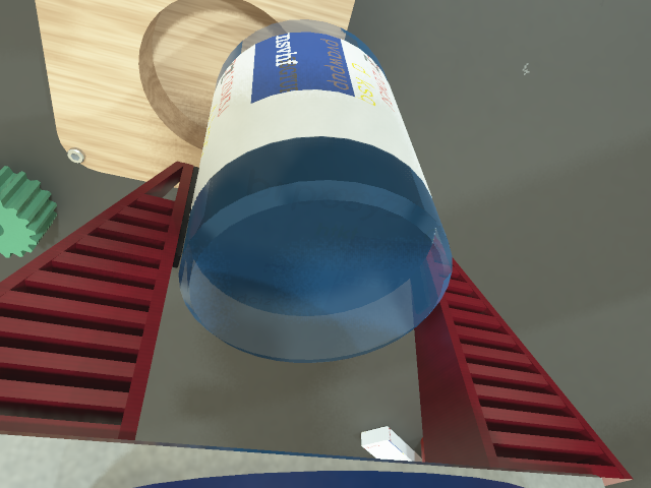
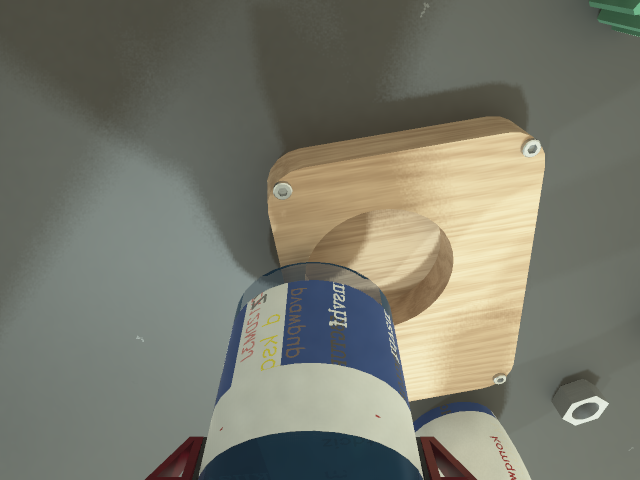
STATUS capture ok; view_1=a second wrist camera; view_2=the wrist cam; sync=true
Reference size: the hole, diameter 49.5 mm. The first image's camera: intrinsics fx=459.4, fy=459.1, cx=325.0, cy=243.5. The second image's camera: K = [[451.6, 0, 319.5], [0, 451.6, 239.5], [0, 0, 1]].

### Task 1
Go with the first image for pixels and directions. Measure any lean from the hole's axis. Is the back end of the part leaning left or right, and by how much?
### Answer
Right, 6°
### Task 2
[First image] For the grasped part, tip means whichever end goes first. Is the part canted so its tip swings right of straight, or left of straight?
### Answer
Left
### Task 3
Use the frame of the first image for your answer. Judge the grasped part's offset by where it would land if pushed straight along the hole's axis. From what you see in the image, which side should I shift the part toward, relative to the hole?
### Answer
The left
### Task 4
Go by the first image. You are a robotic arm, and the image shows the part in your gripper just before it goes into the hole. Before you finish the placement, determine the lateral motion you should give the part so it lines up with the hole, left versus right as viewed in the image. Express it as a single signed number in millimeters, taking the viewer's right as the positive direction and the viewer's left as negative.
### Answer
-23.1 mm
